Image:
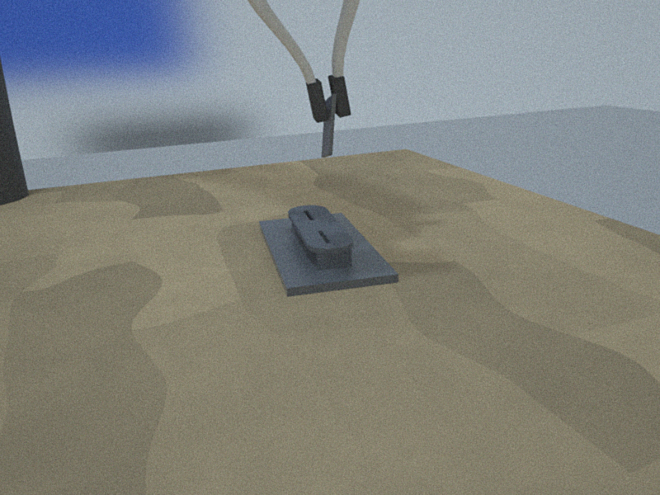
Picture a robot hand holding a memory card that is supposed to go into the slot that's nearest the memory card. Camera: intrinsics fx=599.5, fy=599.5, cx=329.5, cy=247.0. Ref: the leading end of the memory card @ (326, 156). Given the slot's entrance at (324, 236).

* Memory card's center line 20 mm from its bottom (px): (329, 119)
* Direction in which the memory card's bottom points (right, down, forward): [-0.07, 0.99, 0.08]
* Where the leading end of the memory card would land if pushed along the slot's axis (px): (329, 233)
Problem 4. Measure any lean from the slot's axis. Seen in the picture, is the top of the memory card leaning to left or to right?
right
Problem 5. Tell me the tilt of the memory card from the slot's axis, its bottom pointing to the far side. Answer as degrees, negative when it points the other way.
-15
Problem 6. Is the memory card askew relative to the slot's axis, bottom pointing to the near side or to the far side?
Near side
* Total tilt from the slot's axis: 16°
